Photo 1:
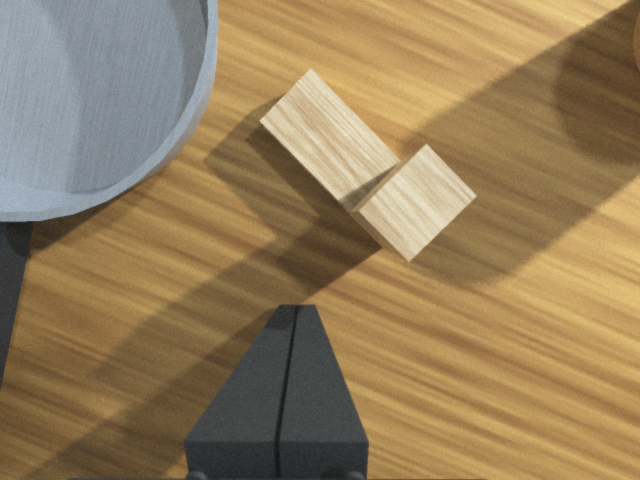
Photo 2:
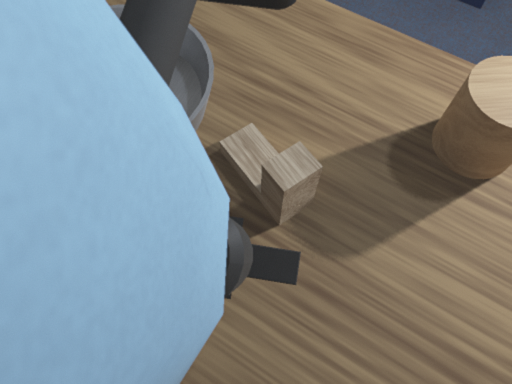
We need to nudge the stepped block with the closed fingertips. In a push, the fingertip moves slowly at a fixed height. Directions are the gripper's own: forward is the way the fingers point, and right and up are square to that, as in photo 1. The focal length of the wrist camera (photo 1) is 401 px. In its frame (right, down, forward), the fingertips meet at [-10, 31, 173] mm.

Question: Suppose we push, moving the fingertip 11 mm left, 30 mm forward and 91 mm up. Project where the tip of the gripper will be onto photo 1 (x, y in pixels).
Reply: [271, 85]

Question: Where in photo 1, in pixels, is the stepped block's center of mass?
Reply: [372, 180]

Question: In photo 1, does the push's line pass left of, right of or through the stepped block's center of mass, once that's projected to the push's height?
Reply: Left of it

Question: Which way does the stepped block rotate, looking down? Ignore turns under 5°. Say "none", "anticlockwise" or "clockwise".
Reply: clockwise
